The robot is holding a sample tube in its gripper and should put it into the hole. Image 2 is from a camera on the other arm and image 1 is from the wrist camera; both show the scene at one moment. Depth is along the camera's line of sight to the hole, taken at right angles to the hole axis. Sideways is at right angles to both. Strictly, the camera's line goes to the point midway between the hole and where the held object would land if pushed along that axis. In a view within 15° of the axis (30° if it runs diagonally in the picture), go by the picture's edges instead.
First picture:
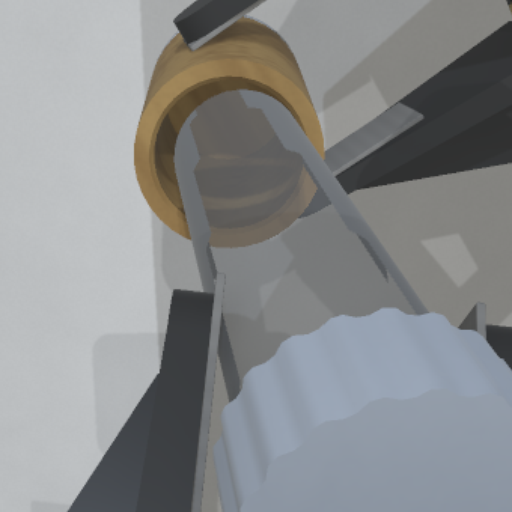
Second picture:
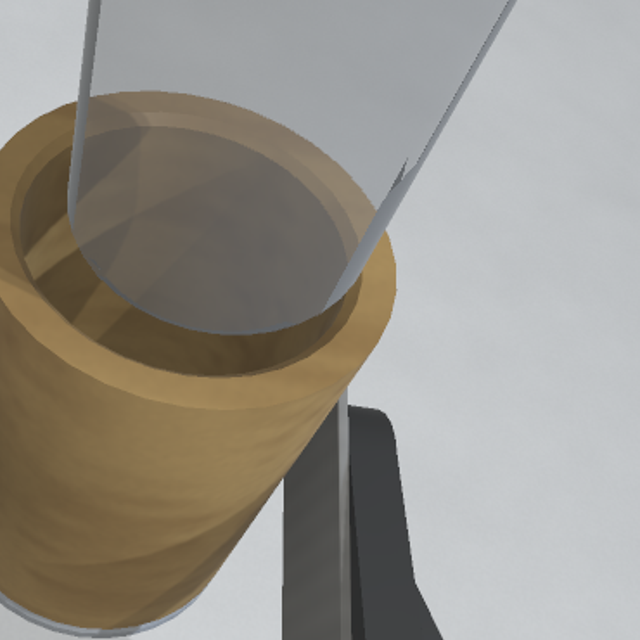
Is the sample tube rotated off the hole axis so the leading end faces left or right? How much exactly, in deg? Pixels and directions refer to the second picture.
right, 3 degrees
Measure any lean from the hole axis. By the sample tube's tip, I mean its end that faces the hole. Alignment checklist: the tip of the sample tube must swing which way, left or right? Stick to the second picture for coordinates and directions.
left
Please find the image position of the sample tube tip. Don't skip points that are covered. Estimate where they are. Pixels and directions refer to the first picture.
(238, 154)
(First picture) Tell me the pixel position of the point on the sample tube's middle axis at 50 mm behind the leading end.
(314, 328)
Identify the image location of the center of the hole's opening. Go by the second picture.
(187, 232)
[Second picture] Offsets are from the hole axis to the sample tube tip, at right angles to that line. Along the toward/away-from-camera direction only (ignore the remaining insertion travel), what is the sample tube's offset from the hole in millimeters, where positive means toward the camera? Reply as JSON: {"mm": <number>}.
{"mm": 1.7}
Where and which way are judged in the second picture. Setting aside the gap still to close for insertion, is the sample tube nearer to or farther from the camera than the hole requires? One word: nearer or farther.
nearer
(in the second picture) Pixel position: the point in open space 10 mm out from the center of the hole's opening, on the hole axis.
(233, 105)
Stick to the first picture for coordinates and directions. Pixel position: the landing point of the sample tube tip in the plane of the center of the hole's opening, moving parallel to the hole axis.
(237, 147)
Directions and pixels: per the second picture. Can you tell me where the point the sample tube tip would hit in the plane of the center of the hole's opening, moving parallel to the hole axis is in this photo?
(200, 257)
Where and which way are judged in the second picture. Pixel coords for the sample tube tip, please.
(215, 217)
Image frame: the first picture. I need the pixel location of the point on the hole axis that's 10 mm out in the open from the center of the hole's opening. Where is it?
(229, 182)
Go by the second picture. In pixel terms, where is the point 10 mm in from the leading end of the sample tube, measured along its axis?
(257, 89)
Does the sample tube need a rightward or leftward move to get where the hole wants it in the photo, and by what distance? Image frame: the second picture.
Leftward, 1.3 mm
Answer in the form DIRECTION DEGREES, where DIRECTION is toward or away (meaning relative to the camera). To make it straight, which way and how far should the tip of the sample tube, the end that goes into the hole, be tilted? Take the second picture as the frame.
toward 6
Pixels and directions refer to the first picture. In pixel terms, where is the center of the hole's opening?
(228, 159)
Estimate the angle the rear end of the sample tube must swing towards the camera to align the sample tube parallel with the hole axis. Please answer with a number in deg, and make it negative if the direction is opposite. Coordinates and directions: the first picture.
+1
